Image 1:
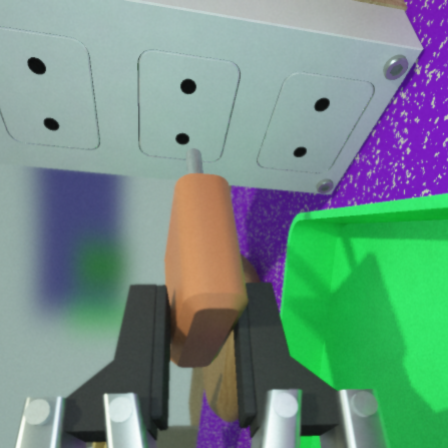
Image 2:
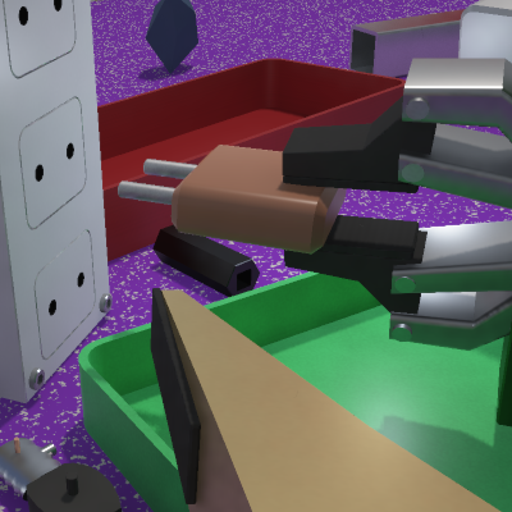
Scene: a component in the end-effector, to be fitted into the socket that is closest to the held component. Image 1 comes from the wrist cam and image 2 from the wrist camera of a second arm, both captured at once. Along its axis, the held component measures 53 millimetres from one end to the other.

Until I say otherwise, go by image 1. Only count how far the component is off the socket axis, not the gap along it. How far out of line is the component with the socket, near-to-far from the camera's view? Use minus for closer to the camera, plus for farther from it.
+2.9 mm
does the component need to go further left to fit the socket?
yes
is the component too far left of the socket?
no
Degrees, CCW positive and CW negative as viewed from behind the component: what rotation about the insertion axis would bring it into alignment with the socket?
1.8°
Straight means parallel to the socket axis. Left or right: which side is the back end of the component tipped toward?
Right
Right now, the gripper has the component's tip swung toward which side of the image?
Left
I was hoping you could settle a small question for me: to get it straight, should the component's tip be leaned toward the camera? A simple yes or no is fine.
Yes
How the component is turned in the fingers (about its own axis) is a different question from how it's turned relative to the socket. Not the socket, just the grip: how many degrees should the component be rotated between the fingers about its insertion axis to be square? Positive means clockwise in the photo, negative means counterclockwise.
-10.2°
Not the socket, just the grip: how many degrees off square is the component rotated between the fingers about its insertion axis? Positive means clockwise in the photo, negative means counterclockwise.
10.2°
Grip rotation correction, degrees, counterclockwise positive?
+10.2°
